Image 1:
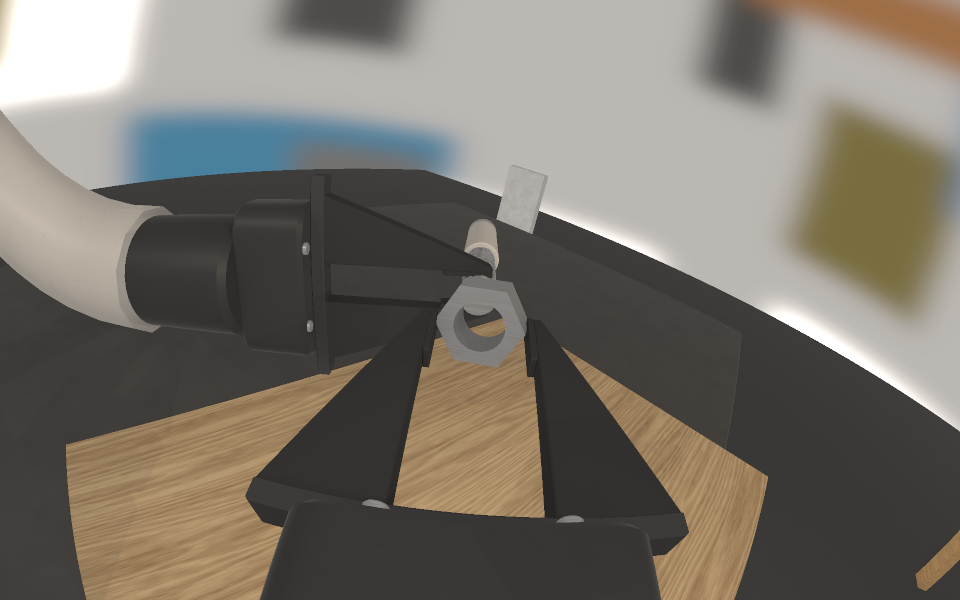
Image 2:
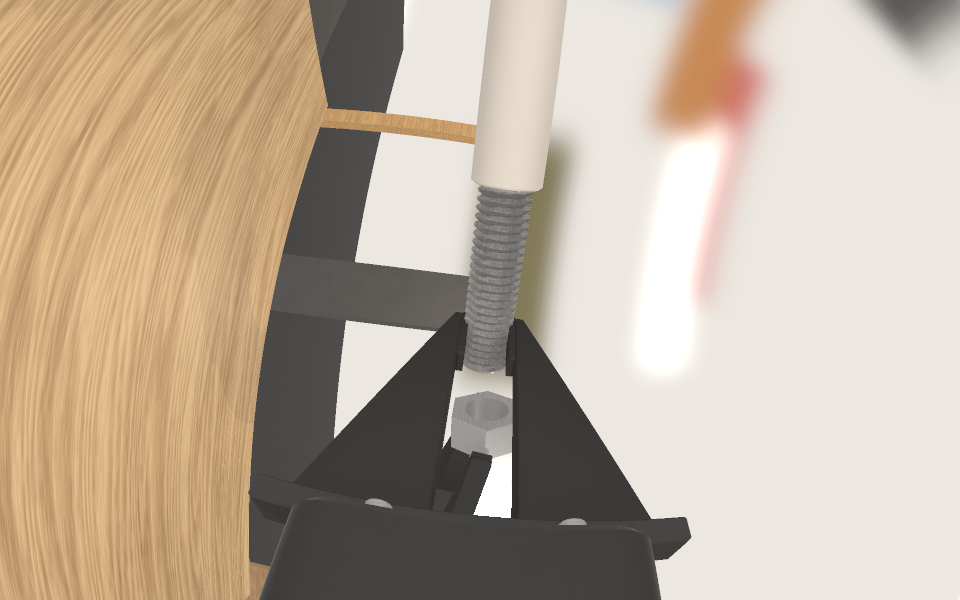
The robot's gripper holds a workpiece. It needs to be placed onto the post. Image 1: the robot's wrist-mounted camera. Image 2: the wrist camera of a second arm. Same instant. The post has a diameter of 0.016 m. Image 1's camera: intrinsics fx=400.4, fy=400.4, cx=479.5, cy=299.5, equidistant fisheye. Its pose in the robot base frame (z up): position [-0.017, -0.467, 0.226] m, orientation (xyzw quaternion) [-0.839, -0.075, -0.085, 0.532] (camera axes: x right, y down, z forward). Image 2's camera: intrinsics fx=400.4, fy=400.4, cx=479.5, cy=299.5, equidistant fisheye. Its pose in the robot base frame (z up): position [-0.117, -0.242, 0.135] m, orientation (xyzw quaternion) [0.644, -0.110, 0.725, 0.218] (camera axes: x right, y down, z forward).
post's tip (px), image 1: x=478, y=298
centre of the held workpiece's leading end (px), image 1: x=486, y=314
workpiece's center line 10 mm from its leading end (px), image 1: x=481, y=323
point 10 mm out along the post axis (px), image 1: x=477, y=307
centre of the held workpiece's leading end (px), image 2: x=486, y=409
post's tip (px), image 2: x=483, y=360
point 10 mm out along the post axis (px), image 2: x=480, y=383
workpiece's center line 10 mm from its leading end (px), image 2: x=485, y=430
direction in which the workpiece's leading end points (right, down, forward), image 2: [0.05, -0.96, -0.28]
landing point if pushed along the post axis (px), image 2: x=495, y=356
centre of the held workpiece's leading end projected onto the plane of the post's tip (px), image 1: x=486, y=290
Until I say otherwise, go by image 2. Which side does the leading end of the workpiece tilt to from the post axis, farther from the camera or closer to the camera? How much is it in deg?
10° farther
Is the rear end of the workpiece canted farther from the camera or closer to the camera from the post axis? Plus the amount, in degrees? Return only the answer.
10° closer
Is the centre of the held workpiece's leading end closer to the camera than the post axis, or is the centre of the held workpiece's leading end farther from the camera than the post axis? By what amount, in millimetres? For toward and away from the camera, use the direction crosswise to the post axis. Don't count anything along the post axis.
3.3 mm farther
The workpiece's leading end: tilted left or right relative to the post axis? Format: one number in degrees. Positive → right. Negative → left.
-4
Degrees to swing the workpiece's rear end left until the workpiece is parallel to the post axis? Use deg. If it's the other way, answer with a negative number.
+4
